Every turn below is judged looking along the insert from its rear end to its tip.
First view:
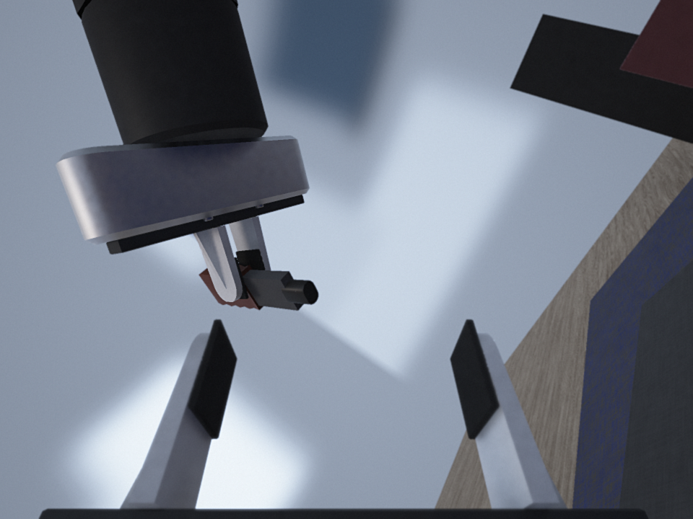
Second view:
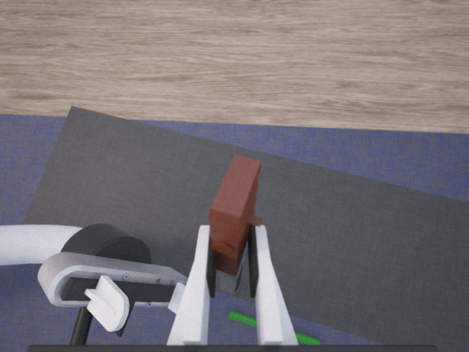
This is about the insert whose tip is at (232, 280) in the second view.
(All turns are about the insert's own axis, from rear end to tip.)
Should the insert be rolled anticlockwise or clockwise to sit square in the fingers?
anticlockwise
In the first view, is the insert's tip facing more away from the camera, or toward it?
toward
